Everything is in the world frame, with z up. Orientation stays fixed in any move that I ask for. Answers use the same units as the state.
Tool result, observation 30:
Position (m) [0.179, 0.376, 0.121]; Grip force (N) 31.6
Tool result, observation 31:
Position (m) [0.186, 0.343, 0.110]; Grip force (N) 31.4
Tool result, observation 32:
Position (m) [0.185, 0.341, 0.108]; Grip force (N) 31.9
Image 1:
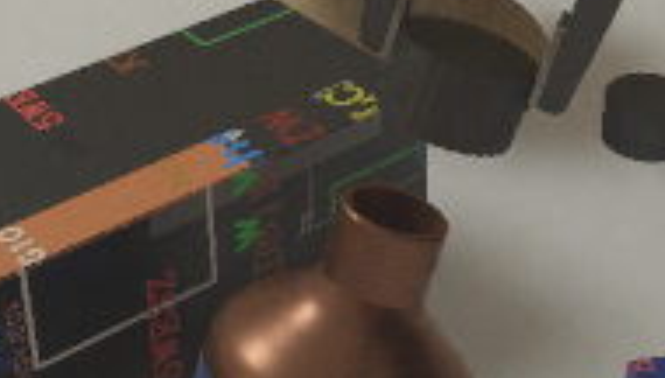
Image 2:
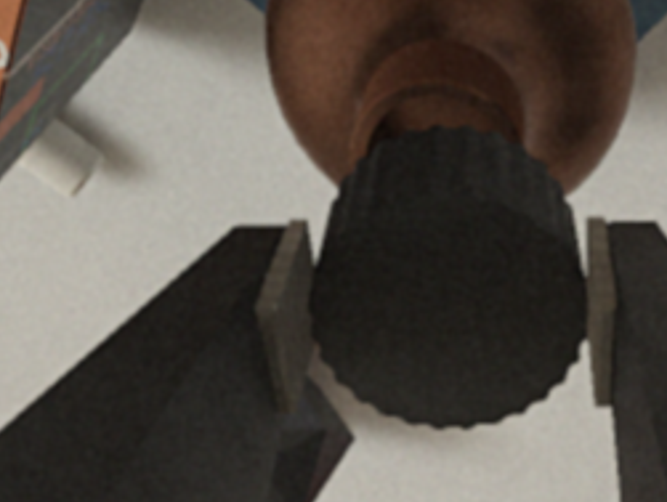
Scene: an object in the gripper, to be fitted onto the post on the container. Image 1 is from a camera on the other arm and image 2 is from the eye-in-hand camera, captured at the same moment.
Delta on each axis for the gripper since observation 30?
[0.006, -0.035, -0.013]
